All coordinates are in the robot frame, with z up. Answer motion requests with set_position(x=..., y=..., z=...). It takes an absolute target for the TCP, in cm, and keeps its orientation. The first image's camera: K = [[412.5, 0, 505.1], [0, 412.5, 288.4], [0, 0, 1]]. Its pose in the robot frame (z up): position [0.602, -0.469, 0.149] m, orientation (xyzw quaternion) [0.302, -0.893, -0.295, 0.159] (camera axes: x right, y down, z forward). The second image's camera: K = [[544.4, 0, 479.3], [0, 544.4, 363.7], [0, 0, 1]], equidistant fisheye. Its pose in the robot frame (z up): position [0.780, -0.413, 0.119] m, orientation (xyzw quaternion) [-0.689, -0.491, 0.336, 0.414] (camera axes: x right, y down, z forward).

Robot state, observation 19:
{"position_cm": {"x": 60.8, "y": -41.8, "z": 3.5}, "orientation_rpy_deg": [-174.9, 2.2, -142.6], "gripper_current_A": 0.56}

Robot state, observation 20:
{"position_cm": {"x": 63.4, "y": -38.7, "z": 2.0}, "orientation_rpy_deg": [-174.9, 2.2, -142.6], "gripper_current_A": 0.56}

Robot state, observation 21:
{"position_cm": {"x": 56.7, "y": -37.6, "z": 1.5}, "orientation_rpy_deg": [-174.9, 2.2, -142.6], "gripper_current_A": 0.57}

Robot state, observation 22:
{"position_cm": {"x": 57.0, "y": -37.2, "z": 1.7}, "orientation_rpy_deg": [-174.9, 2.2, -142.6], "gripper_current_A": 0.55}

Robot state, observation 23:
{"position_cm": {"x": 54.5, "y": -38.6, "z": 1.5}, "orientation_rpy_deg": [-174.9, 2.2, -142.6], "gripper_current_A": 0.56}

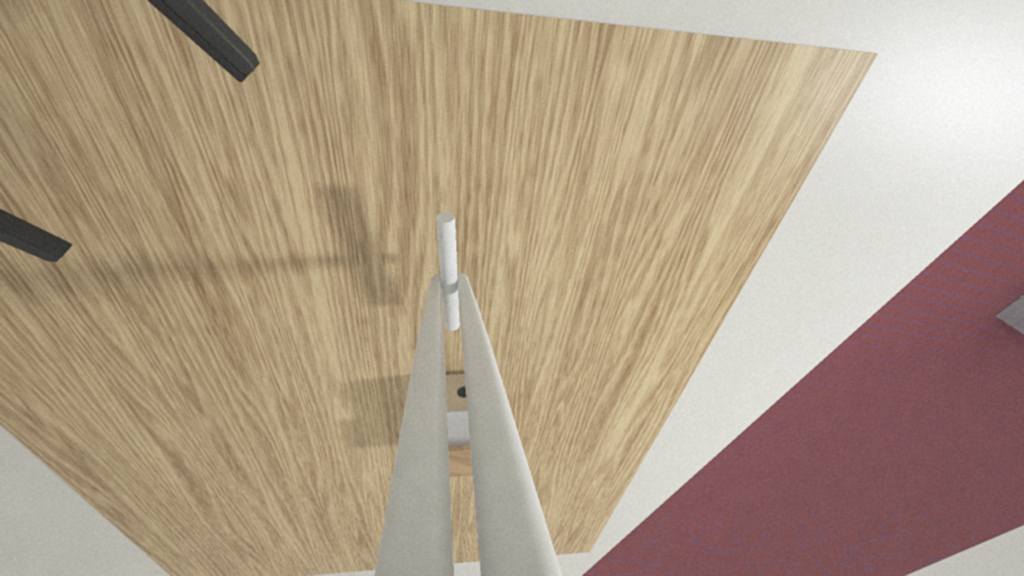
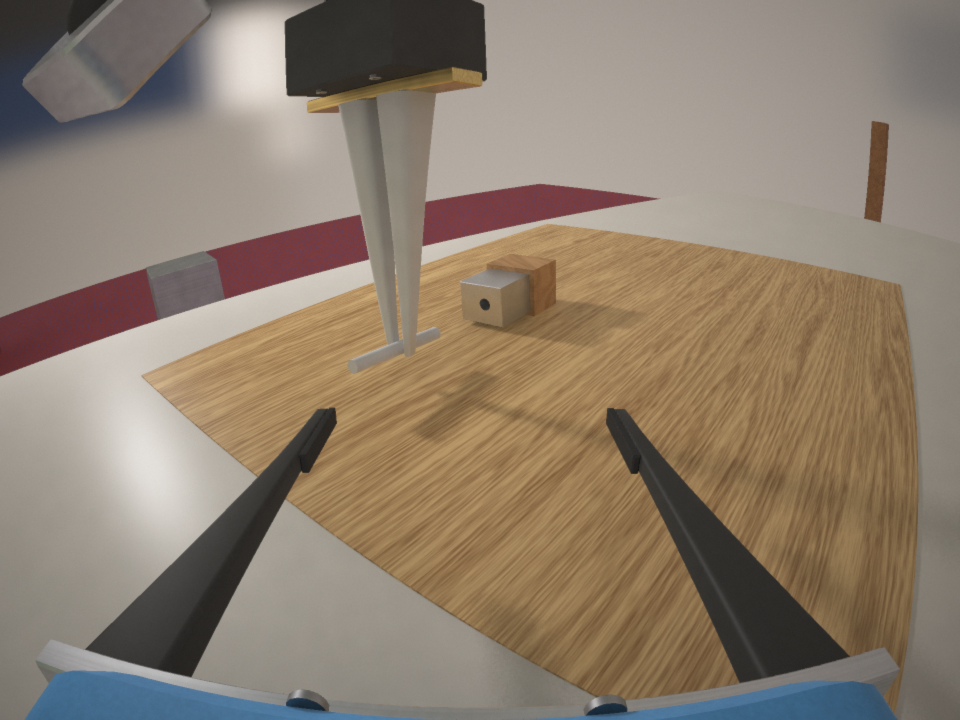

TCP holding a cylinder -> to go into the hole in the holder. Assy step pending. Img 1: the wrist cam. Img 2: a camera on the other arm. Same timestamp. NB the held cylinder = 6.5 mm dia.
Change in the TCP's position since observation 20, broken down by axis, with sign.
{"x": -8.9, "y": 0.1, "z": -0.5}
